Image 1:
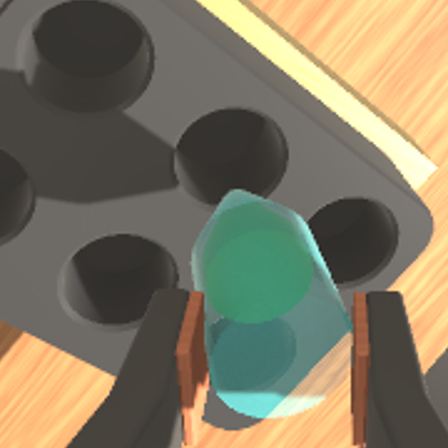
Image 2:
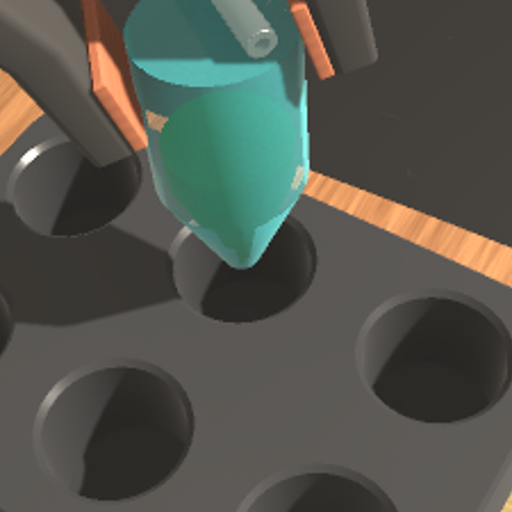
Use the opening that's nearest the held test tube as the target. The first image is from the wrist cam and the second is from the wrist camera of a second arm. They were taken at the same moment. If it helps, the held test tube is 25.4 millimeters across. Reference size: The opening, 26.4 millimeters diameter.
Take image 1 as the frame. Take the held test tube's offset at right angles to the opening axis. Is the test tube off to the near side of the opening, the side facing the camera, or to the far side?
far
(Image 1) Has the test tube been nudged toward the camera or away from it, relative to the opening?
Away from it
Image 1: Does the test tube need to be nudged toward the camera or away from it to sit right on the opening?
Toward it
